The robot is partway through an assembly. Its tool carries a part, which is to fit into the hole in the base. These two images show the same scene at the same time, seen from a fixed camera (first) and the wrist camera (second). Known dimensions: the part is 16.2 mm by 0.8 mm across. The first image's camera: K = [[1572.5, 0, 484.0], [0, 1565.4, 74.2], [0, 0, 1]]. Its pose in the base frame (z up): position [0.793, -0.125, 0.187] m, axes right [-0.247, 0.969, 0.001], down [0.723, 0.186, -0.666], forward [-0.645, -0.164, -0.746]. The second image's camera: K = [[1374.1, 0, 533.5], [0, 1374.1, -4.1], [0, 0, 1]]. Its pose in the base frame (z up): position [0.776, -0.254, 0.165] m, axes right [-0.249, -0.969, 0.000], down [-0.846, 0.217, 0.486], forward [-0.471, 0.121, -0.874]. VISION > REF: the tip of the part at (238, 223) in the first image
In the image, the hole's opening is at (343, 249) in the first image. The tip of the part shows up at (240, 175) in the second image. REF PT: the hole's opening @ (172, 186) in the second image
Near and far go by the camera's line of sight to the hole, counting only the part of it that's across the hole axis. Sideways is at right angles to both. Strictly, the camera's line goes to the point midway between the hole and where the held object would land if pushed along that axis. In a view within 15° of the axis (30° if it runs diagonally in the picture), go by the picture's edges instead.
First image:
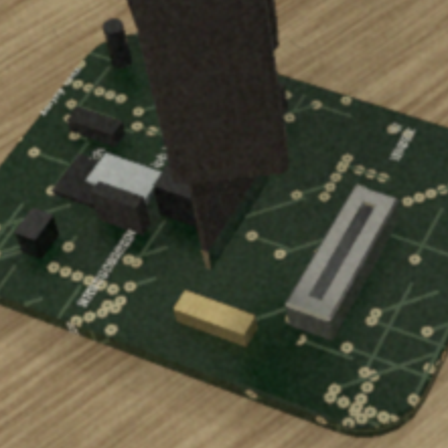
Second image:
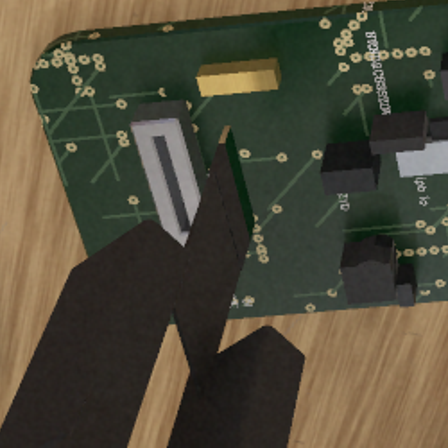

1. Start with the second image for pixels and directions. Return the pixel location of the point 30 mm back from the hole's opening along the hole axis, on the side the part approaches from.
(115, 335)
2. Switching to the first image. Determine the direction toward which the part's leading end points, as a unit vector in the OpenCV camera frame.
[0.00, 0.67, 0.75]
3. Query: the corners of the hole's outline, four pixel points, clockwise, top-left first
(364, 202), (373, 206), (320, 298), (310, 294)
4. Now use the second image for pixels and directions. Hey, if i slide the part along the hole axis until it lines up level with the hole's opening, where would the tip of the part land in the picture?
(249, 145)
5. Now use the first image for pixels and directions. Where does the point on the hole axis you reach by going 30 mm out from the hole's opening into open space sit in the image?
(327, 109)
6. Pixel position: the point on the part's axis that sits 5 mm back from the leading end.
(233, 201)
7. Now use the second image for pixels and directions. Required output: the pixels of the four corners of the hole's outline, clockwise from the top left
(152, 138), (162, 137), (191, 232), (180, 233)
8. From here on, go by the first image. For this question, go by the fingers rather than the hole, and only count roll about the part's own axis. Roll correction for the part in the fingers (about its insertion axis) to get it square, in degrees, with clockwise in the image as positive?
-31°
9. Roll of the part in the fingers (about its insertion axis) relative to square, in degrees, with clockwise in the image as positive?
31°
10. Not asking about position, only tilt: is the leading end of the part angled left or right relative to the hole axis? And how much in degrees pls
0°
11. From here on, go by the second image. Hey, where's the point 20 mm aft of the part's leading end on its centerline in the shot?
(209, 273)
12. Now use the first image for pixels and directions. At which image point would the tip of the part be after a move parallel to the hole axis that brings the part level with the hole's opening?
(244, 252)
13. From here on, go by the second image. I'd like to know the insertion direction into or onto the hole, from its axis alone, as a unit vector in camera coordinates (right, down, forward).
[0.00, -0.49, 0.87]
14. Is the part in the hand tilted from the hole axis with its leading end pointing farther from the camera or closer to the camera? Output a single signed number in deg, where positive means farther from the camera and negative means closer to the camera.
0
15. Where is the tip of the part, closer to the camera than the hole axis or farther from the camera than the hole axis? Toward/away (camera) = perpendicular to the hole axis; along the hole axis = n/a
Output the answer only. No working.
closer
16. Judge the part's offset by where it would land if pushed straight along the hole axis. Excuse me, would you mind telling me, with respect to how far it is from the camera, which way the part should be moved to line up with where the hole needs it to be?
Farther from the camera
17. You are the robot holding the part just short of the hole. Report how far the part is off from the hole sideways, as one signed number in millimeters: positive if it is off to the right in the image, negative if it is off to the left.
+8.3 mm
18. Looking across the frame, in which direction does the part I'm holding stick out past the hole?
To the right.
